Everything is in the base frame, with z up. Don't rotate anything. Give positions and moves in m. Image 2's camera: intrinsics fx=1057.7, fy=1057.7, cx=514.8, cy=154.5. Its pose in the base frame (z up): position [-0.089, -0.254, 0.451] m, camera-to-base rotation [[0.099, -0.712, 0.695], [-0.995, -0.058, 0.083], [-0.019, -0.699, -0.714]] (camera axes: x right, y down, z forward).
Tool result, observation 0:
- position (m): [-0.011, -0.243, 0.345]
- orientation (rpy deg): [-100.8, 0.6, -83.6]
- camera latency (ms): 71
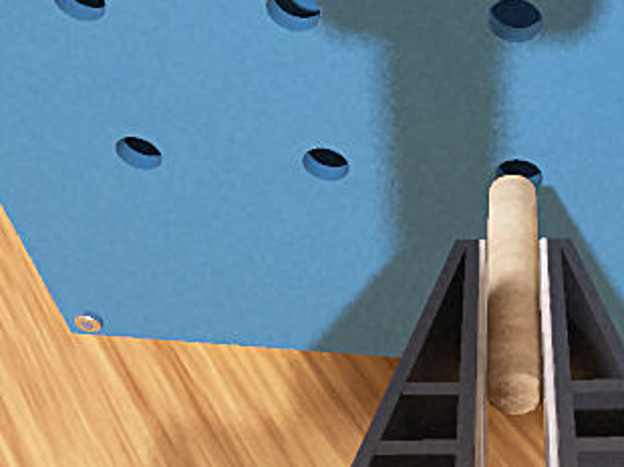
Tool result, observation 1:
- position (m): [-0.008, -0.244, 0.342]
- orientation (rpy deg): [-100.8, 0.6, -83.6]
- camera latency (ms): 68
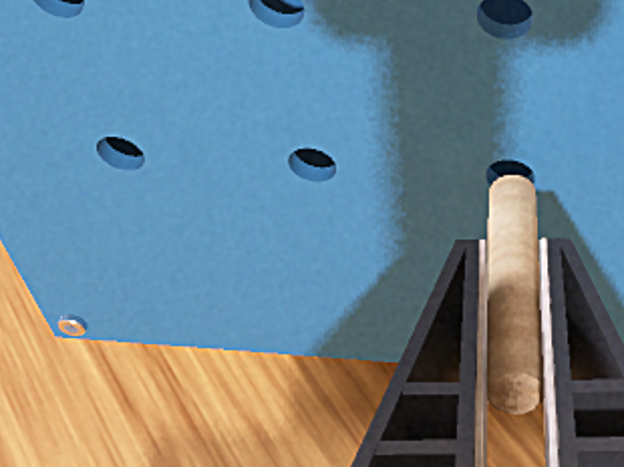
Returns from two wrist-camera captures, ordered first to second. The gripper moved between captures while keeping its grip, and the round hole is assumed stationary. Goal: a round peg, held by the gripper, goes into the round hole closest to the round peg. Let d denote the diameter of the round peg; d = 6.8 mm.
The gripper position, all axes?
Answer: [-0.008, -0.244, 0.342]

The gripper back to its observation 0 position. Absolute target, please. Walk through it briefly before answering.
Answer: Now at [-0.008, -0.244, 0.342]
Move by [-0.003, 0.001, 0.003]
x: -0.008 - 0.003 = -0.011
y: -0.244 + 0.001 = -0.243
z: 0.342 + 0.003 = 0.345
=> [-0.011, -0.243, 0.345]
